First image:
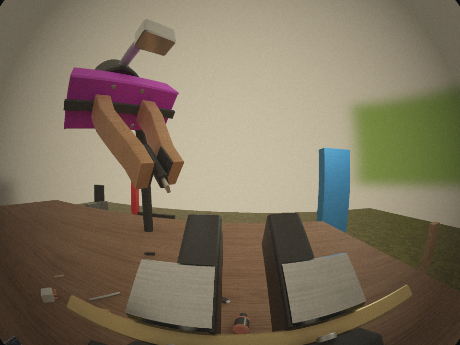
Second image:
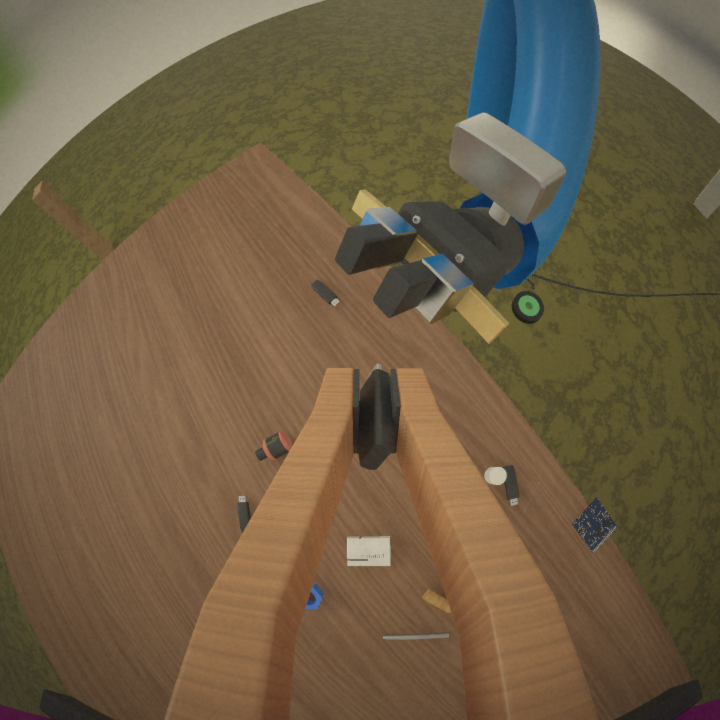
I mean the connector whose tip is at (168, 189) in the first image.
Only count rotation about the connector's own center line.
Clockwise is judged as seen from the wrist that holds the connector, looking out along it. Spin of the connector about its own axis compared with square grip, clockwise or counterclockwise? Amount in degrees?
clockwise, 26.9 deg
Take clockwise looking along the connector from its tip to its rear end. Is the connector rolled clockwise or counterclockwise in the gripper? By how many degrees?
counterclockwise, 26.9 deg
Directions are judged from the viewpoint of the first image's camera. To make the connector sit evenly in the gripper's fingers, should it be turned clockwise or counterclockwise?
clockwise
